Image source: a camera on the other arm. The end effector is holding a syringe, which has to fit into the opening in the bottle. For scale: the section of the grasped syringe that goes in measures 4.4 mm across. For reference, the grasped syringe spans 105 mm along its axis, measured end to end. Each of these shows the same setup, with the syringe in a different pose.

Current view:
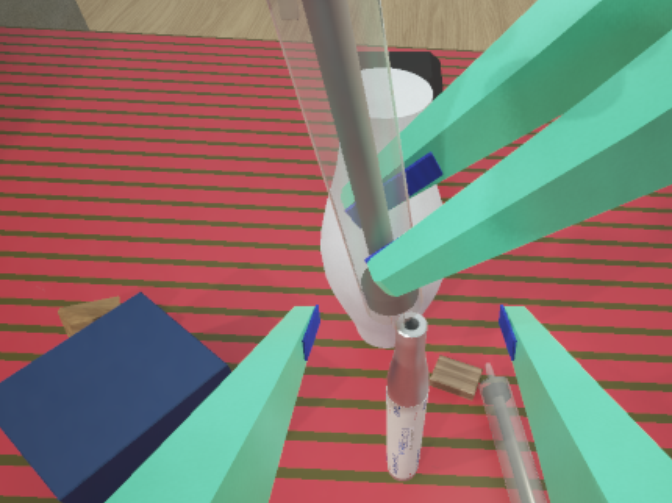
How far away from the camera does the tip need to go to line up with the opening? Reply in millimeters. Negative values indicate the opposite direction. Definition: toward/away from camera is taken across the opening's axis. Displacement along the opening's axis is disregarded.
1.2
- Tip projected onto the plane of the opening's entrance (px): (399, 326)
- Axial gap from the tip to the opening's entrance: 0.4 mm

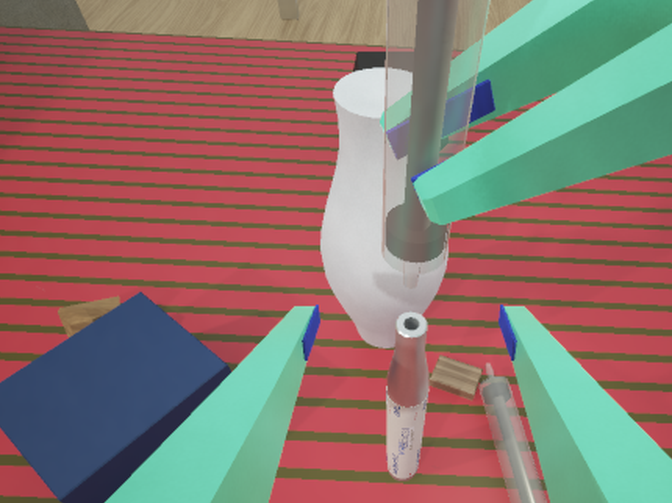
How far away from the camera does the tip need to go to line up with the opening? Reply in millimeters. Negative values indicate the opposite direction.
-1.0
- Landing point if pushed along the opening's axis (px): (408, 321)
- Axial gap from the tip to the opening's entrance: 16.4 mm

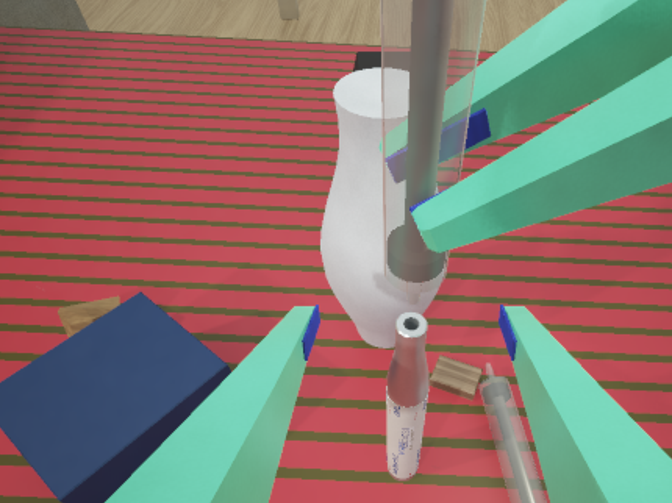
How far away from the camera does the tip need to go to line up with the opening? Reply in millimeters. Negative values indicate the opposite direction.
0.1
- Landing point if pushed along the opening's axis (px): (411, 324)
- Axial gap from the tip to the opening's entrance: 11.1 mm

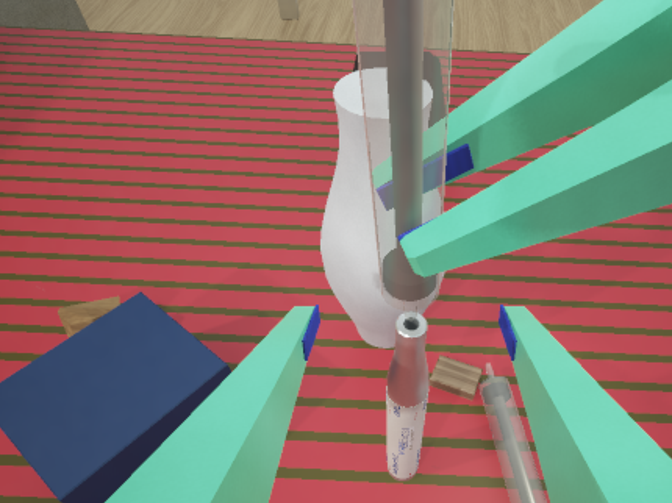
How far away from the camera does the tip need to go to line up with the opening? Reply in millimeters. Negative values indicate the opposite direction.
-1.5
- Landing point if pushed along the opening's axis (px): (410, 319)
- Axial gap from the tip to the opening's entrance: 1.7 mm

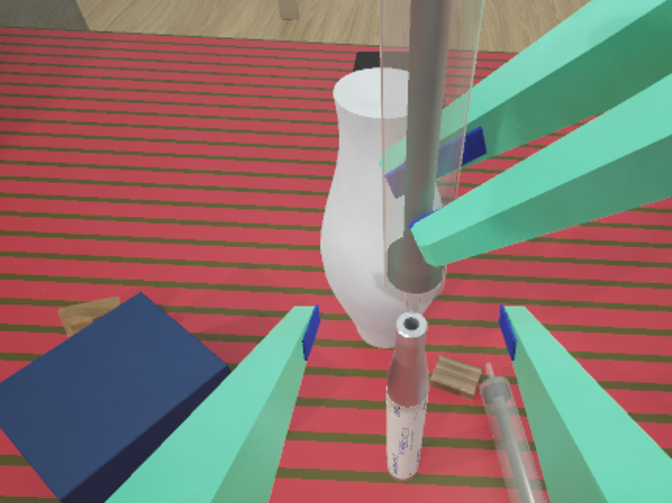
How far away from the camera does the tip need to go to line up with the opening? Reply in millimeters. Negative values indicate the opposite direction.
0.0
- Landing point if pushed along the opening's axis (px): (411, 323)
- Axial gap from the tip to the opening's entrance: 6.8 mm

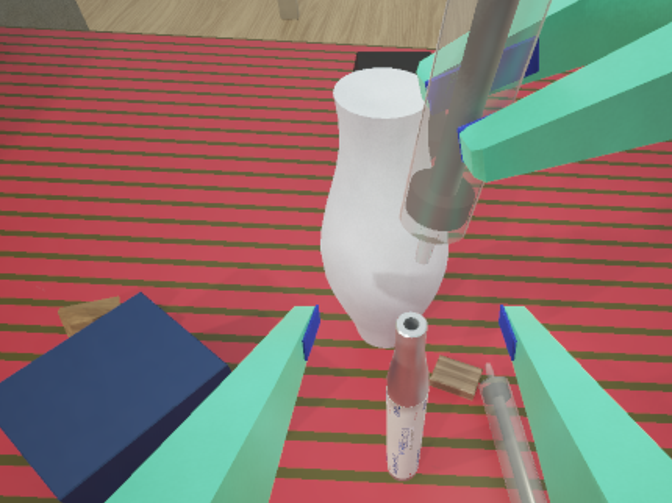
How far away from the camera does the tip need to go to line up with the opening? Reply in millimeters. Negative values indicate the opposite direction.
-0.7
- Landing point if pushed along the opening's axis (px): (417, 322)
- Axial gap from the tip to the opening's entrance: 26.0 mm
